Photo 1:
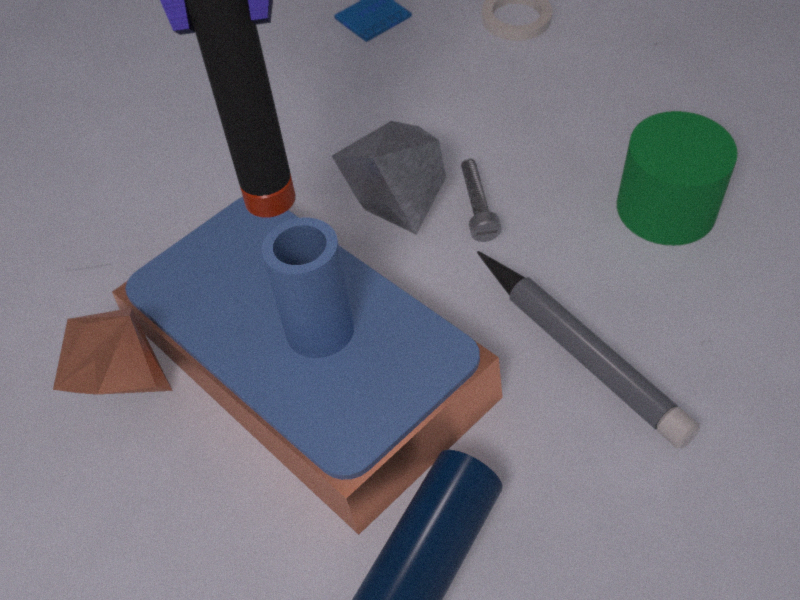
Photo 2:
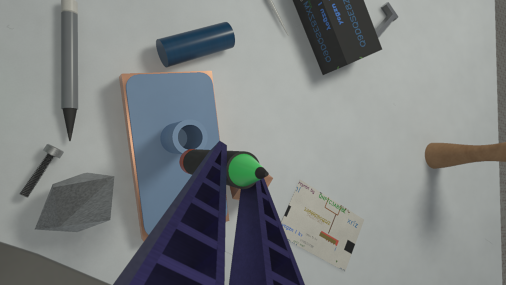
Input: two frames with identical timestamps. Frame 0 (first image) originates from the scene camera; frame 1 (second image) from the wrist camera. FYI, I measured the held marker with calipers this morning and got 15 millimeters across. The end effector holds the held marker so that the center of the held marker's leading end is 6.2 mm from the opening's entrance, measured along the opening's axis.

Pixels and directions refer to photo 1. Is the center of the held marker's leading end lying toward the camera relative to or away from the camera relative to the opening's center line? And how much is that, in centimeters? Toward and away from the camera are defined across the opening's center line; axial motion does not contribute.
Away, 1.39 cm
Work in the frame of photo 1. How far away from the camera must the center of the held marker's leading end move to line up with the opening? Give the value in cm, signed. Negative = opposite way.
-1.39
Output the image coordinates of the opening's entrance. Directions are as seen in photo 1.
x=299, y=244
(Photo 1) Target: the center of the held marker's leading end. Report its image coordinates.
x=270, y=201
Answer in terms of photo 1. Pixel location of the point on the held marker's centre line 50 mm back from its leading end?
x=234, y=61
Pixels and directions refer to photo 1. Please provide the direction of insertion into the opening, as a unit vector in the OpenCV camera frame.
[0.08, 0.64, 0.77]
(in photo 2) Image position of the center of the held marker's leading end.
x=191, y=161
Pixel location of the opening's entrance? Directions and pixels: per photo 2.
x=190, y=137
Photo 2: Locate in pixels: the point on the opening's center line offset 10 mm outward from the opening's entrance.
x=194, y=136
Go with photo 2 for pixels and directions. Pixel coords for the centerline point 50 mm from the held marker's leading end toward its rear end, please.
x=219, y=166
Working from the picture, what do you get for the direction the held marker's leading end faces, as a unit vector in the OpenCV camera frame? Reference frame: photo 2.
[-0.43, 0.01, 0.90]
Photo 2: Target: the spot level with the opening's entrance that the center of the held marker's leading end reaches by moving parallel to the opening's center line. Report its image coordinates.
x=188, y=161
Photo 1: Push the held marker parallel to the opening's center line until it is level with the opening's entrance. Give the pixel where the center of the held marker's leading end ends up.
x=274, y=216
